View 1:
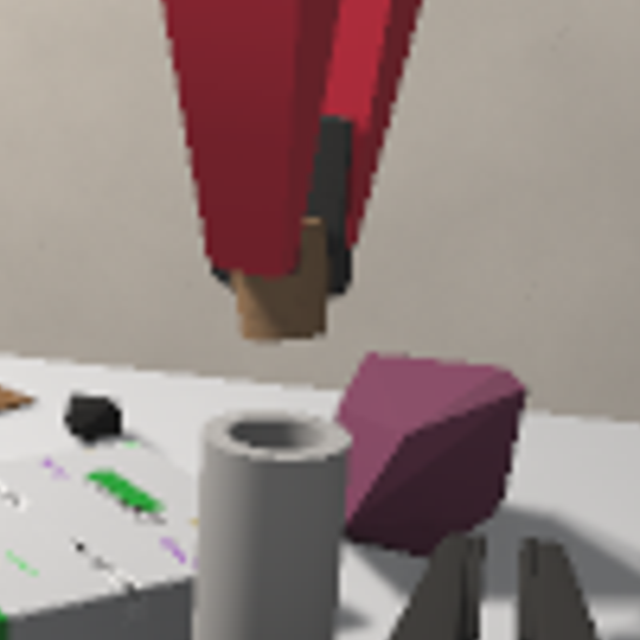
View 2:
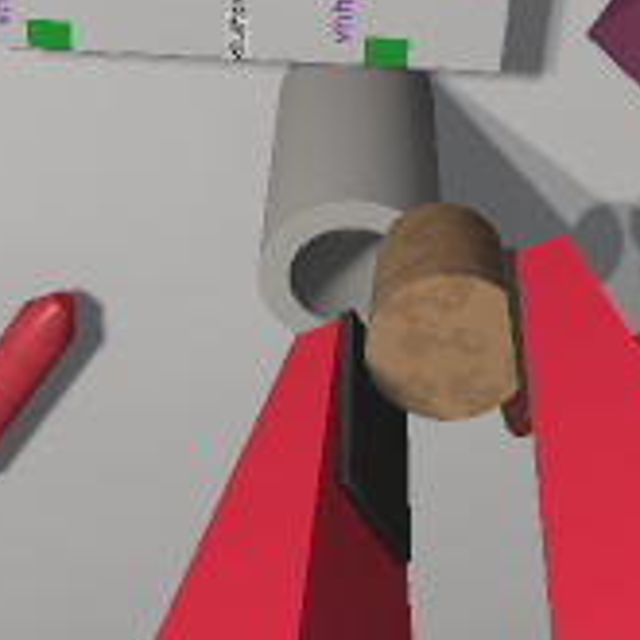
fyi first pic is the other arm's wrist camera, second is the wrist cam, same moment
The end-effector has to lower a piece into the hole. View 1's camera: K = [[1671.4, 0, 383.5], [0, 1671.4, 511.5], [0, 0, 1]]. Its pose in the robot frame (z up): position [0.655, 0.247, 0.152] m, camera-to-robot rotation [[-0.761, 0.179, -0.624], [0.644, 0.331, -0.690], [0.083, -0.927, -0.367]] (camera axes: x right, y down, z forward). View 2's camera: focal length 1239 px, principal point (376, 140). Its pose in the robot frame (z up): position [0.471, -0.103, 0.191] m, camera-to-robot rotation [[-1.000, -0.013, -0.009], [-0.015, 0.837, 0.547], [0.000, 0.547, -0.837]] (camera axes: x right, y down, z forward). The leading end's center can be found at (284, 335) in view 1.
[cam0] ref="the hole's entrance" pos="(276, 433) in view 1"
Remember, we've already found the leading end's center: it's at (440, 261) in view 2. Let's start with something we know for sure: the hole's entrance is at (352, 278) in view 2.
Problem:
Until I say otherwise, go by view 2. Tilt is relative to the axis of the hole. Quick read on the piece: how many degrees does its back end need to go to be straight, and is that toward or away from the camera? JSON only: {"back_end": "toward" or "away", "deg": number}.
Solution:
{"back_end": "away", "deg": 12}
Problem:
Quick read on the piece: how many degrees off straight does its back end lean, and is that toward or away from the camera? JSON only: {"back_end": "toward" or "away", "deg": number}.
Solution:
{"back_end": "toward", "deg": 12}
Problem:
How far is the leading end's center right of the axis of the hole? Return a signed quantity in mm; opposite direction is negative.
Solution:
12
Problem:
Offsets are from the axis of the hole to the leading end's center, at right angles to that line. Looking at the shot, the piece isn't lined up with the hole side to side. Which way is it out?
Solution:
Right
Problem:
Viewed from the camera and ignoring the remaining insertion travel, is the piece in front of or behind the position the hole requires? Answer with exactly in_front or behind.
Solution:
in_front
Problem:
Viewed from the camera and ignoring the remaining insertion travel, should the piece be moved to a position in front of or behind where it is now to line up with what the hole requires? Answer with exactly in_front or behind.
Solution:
behind
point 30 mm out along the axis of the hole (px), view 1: (286, 276)
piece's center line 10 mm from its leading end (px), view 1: (281, 283)
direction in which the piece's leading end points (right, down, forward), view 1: [0.05, 0.97, 0.23]
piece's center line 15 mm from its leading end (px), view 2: (445, 318)
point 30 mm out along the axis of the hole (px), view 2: (348, 430)
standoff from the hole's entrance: 14 mm
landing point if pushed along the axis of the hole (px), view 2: (435, 199)
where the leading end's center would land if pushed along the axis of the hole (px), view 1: (280, 403)
